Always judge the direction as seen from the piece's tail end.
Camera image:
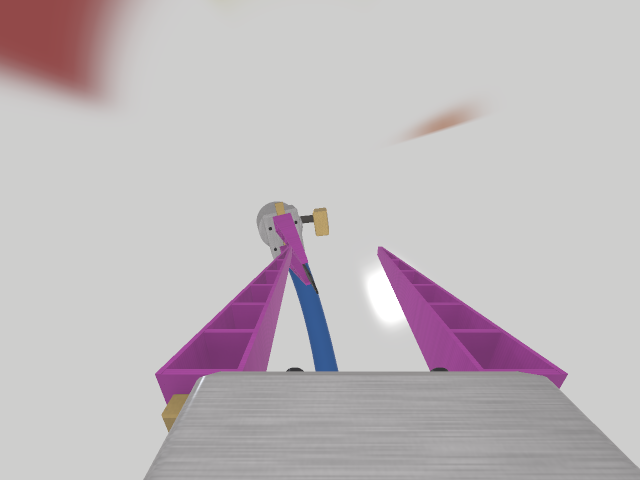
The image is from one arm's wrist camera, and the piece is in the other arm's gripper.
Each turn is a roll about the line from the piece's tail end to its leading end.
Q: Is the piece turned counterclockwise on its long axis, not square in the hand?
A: No
